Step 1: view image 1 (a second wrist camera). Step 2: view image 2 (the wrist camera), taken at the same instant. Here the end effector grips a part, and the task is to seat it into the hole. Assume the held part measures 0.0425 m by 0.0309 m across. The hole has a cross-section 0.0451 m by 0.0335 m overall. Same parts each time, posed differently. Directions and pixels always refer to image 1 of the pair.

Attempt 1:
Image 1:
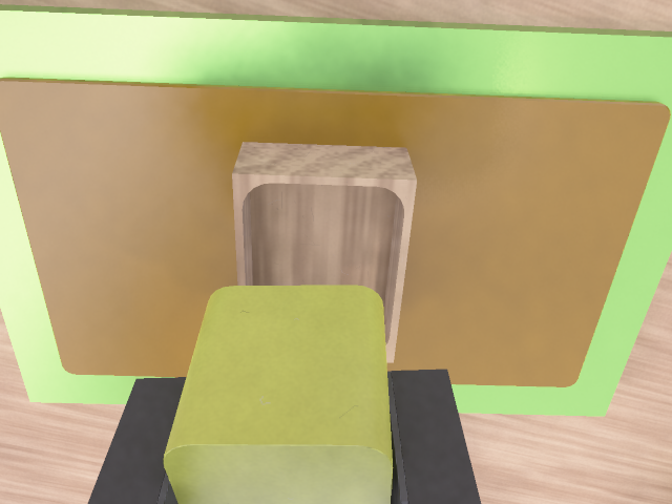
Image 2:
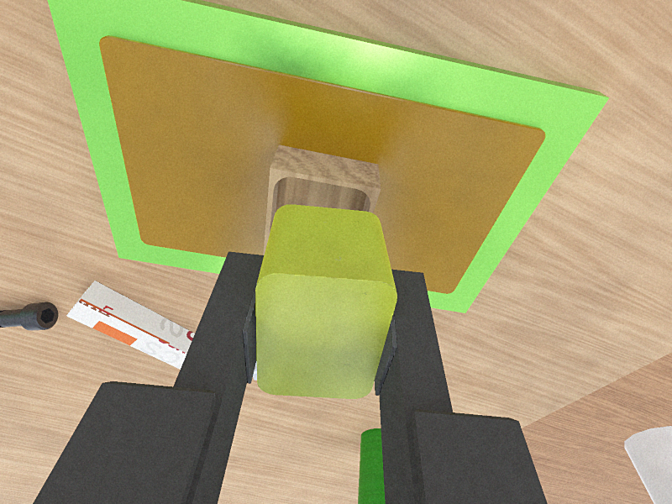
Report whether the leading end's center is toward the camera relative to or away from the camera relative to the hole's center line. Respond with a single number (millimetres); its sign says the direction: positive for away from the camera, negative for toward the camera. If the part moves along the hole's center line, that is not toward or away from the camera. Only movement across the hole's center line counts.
5.8

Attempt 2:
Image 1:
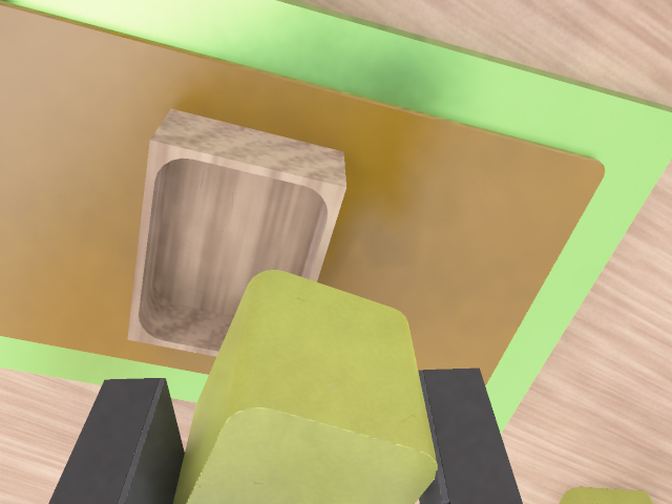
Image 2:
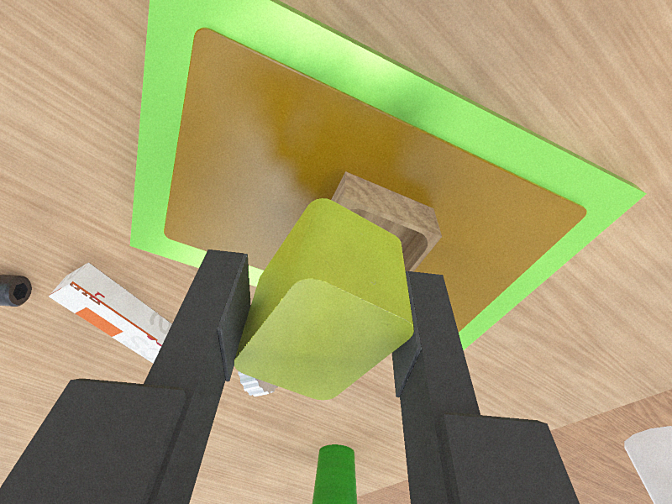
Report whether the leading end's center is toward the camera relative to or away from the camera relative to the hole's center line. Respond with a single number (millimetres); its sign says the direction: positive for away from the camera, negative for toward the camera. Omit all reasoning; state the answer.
10.2

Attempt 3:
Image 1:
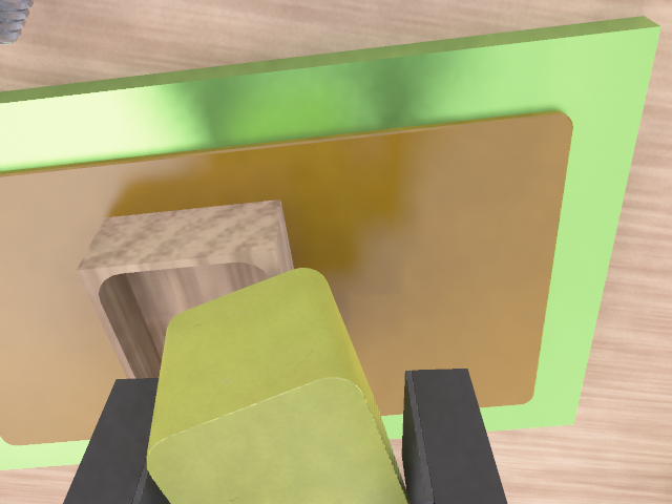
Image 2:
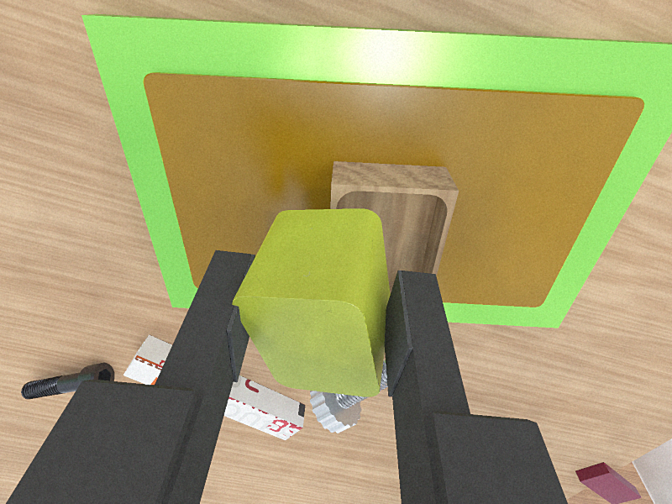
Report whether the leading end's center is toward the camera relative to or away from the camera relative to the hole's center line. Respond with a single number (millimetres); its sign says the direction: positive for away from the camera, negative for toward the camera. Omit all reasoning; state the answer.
-3.8

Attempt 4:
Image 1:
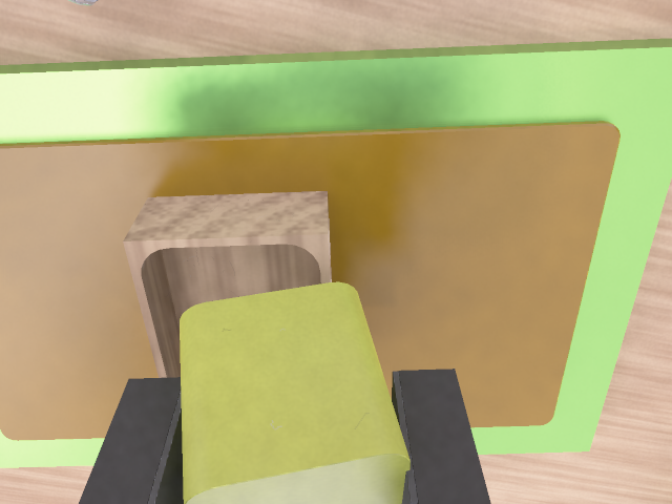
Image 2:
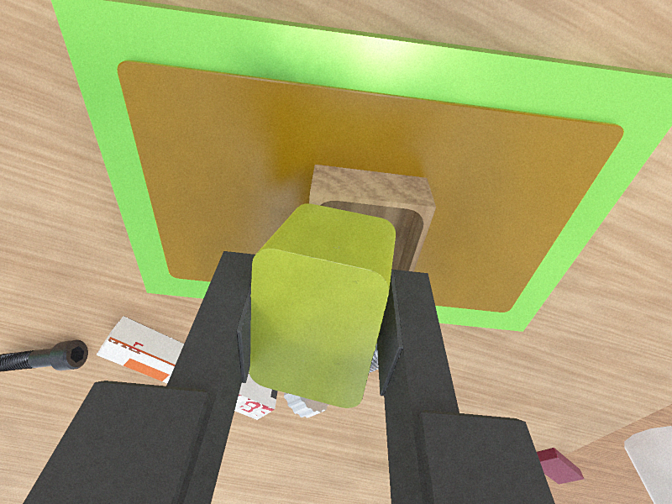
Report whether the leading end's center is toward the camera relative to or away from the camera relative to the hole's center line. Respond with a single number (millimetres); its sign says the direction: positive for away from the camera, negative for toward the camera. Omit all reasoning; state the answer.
-1.4

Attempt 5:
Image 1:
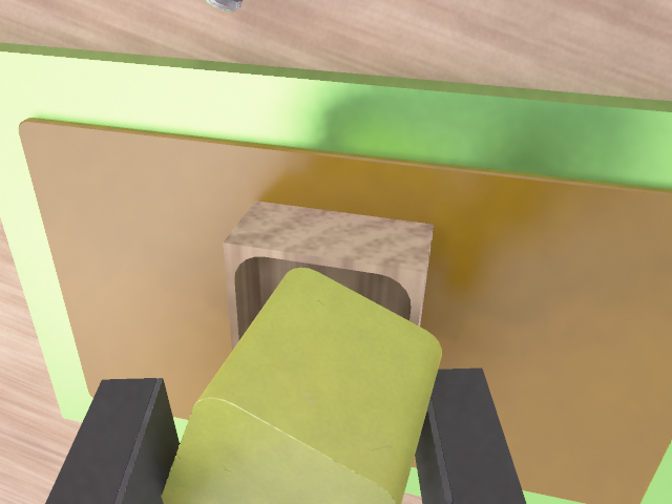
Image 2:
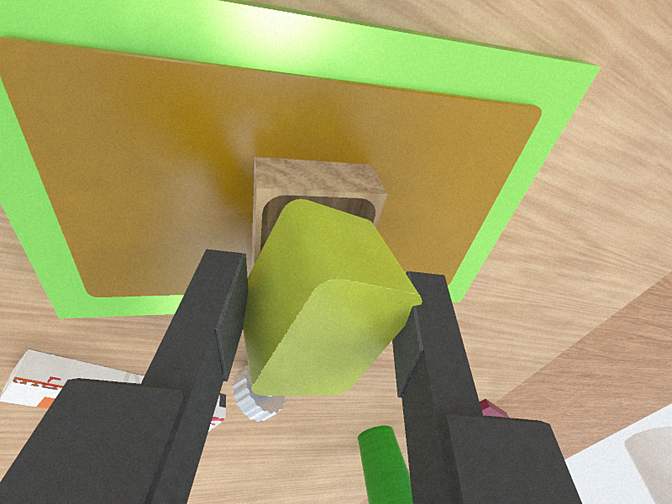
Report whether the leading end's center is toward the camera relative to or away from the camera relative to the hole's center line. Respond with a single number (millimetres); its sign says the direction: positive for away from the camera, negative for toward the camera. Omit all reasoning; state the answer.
-1.1
